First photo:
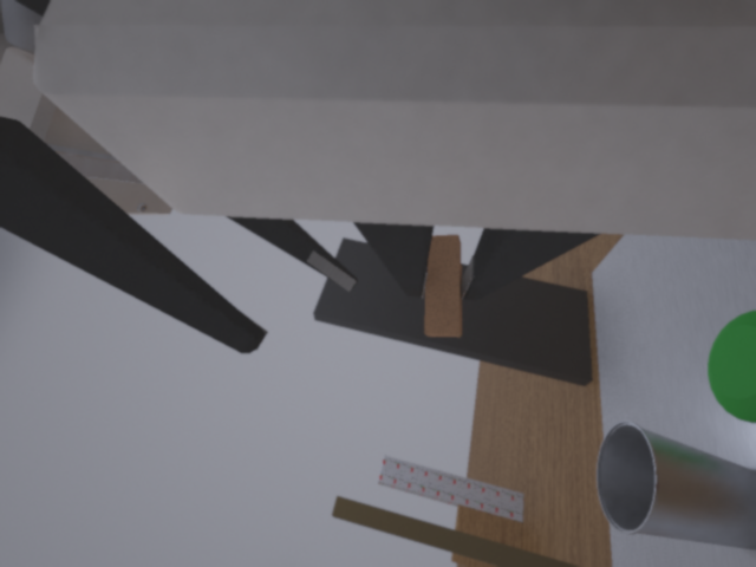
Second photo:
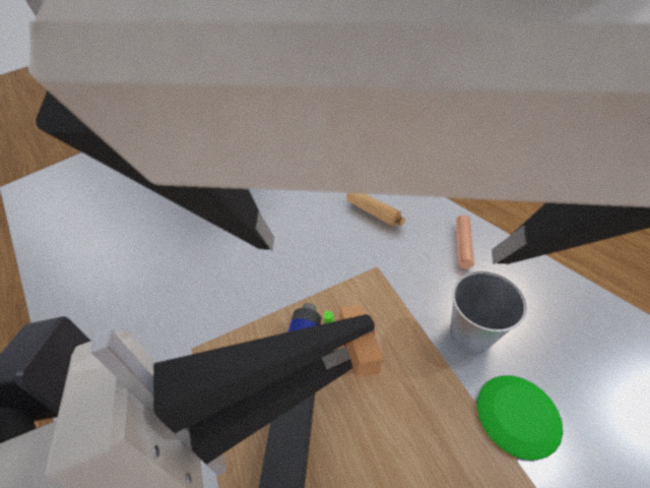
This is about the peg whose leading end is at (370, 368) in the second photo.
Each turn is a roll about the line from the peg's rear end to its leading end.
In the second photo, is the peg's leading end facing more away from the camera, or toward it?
toward

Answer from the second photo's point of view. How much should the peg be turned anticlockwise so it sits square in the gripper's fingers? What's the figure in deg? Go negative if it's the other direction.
11

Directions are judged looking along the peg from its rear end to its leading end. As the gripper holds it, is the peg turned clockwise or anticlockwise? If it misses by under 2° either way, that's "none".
anticlockwise

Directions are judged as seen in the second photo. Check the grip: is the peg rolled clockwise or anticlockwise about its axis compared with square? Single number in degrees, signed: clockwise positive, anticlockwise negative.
11

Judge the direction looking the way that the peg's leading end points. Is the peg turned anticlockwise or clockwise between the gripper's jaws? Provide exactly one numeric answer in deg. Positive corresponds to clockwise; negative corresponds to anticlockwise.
-11
